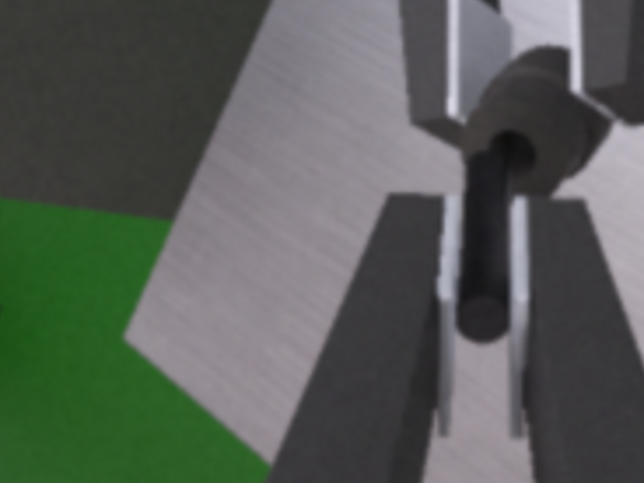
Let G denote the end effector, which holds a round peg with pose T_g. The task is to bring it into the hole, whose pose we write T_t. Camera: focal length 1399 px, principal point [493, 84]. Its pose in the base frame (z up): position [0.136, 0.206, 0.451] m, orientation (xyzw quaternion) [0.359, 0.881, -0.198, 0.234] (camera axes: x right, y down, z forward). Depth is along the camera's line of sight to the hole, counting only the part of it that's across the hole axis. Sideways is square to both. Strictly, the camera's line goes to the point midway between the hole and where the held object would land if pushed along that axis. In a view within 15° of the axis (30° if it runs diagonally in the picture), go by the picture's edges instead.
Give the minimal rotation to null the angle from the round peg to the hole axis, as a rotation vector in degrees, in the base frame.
[17, 8, -10]
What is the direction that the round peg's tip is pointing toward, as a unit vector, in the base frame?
[-0.05, -0.74, -0.68]
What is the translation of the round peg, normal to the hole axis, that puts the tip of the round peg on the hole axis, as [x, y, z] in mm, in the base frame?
[-0.1, 1.1, -0.6]
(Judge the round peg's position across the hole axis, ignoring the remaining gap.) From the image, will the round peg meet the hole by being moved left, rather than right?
No
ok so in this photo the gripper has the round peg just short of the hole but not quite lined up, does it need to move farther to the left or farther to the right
farther to the right
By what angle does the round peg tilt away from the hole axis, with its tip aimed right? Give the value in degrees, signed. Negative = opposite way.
-17
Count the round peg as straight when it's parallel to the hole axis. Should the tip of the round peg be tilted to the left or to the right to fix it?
The tip should be tilted to the right.
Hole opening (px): [512, 153]
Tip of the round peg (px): [487, 170]
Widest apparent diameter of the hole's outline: 53 px
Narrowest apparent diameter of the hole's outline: 44 px
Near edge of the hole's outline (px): [527, 136]
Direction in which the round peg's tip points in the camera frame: [0.01, -0.40, 0.92]
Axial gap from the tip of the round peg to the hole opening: 8.6 mm
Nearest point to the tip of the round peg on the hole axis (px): [493, 175]
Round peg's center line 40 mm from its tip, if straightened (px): [379, 291]
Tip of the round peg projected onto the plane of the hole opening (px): [506, 148]
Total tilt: 21°
